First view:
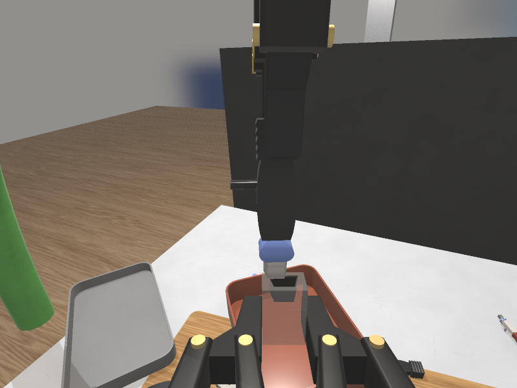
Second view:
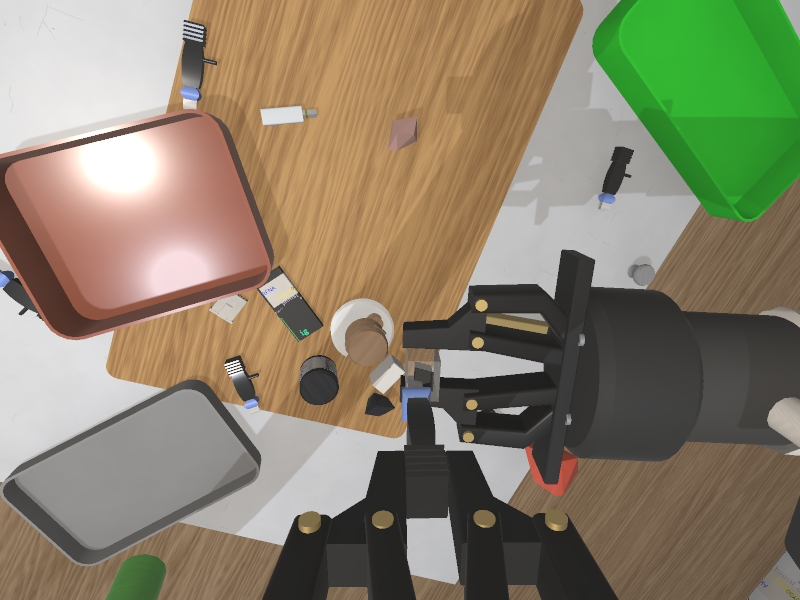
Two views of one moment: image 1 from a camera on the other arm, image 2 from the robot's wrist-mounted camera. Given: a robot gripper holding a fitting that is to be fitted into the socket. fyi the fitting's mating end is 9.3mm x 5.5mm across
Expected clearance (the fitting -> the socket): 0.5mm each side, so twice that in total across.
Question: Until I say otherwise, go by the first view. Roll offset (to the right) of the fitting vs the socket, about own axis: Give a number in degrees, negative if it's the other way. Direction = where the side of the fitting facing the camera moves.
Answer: +2
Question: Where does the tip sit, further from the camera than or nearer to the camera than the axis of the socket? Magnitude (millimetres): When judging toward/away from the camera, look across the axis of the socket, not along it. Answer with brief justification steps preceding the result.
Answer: The first view: tip at (275, 274), socket at (283, 281)
The second view: tip at (414, 389), socket at (423, 381)
Let g be the gap along the axis, d the offset away from the first view's camera, and s the offset to the right in the first view
s ≈ -3.2 mm
In the first view it looks 2.1 mm out along the axis: 0.84 g + 0.54 d + 0.01 s = 2.1
In the second view it looks -3.8 mm across the axis (right is positive): -0.97 d + 0.25 s = -3.8
Solving: g = 0.5 mm, d = 3.1 mm
Answer: further, 3.1 mm
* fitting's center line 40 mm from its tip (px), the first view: (276, 173)
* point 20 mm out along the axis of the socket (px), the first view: (284, 232)
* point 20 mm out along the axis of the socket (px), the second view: (427, 408)
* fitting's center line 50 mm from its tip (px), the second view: (424, 476)
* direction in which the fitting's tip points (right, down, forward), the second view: [-0.04, -0.29, 0.96]
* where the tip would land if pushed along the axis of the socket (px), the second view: (414, 388)
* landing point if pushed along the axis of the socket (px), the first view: (275, 276)
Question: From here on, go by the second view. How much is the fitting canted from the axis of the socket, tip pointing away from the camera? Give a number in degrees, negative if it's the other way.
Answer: -1
